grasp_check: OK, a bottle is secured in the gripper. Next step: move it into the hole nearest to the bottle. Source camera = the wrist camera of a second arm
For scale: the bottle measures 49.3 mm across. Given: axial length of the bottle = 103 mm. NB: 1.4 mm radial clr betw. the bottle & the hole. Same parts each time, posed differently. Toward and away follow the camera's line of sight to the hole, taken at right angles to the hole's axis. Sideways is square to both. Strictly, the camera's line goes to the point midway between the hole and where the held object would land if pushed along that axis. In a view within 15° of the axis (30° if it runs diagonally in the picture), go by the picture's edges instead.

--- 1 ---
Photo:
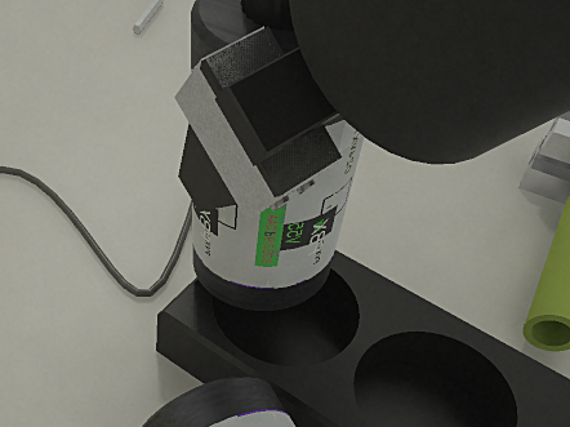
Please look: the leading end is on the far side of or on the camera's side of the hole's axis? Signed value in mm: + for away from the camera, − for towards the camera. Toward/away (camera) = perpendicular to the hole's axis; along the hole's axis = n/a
13.6
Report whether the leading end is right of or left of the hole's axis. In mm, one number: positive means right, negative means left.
-12.7
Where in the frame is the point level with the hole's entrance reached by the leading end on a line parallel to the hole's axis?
x=258, y=270

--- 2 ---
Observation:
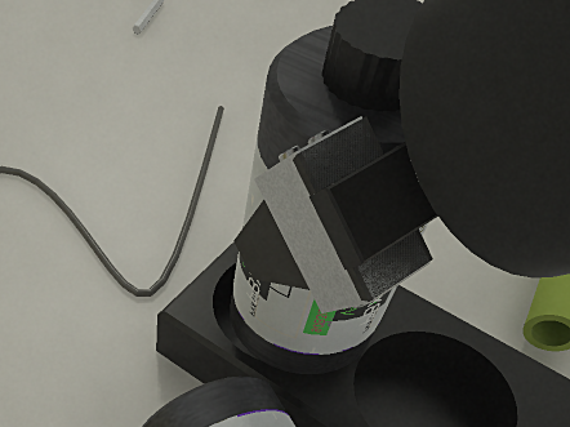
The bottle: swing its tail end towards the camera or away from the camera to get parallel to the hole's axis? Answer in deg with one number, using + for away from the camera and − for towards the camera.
0.9
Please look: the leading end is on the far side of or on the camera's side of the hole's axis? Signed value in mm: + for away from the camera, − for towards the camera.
-4.1
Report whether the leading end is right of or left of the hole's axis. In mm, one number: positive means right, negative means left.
6.0
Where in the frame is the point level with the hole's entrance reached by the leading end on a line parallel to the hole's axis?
x=299, y=319

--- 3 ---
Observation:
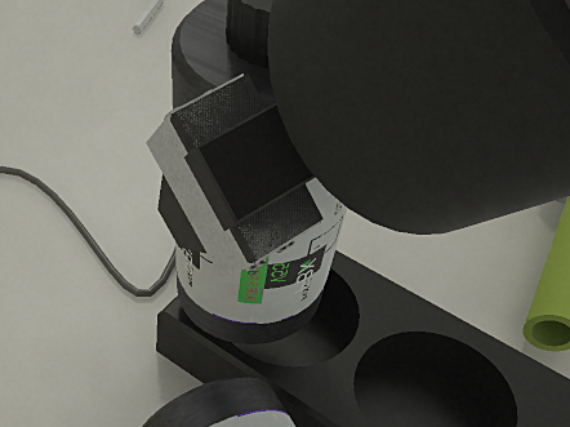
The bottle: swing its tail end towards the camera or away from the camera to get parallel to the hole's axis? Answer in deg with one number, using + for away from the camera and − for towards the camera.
3.1
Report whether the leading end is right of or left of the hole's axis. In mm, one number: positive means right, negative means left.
-14.2
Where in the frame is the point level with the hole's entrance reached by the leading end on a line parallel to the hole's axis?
x=244, y=302

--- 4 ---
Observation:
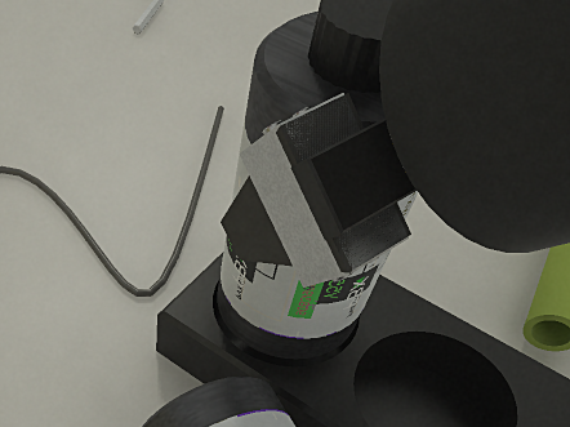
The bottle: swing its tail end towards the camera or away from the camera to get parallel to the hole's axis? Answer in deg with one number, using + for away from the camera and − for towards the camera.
0.0
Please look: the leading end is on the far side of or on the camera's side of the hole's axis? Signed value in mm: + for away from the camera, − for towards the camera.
0.0
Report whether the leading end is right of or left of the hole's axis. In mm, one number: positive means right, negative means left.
0.0
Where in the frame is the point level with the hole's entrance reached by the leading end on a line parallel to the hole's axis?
x=285, y=305

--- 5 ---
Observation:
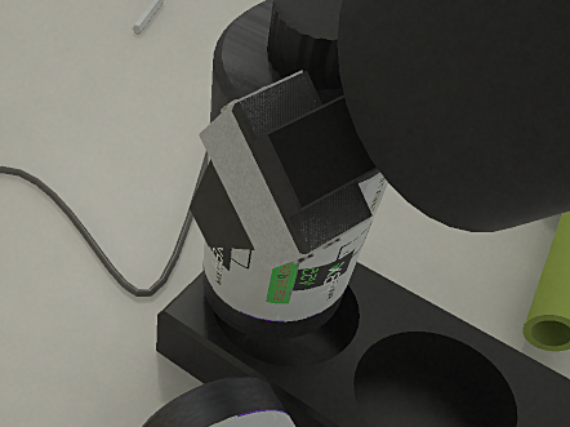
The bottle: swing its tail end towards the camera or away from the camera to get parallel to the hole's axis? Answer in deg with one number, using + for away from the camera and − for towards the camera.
6.6
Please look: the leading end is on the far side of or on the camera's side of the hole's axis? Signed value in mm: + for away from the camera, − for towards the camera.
5.0
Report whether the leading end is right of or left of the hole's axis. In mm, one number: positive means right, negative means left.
-6.9
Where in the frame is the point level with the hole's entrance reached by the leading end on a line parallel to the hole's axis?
x=269, y=290

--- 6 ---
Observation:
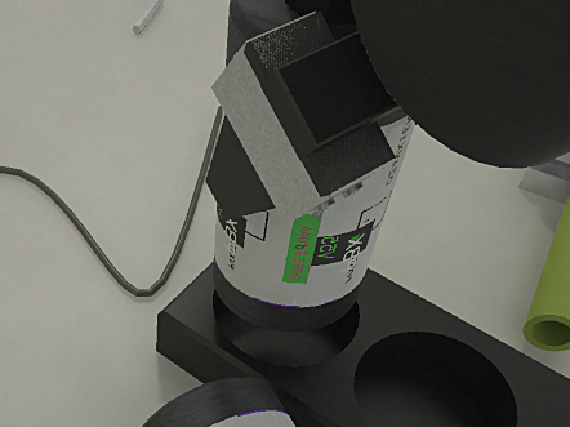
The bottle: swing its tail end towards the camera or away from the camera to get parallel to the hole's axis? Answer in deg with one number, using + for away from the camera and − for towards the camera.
-2.2
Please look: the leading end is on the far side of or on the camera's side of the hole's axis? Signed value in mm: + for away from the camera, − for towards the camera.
1.1
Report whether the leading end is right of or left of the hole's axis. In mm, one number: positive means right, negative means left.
-2.8
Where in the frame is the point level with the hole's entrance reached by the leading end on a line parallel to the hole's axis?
x=278, y=301

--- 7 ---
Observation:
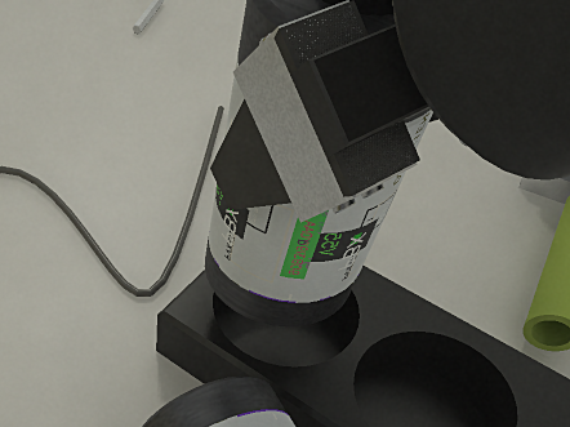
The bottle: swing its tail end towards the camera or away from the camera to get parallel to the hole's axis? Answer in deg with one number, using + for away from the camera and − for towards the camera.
-1.6
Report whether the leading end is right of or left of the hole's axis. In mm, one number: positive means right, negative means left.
-6.0
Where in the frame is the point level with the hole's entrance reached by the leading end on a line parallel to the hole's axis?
x=268, y=302

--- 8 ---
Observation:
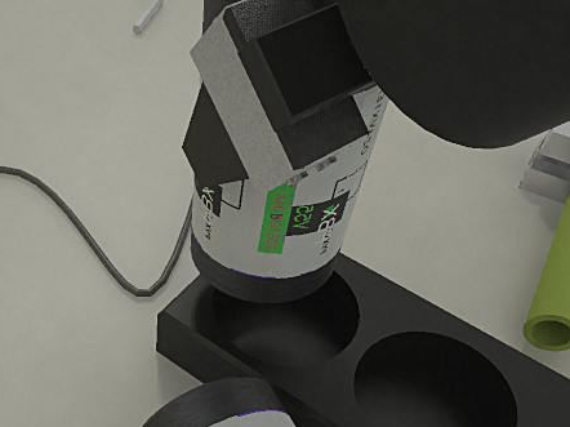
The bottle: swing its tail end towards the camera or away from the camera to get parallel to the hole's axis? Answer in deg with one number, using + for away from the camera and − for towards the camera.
-1.2
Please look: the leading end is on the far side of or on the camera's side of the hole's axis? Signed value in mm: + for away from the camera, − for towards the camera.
6.8
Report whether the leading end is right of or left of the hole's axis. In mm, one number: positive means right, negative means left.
-12.6
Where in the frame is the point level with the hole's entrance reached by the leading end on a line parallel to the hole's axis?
x=254, y=283
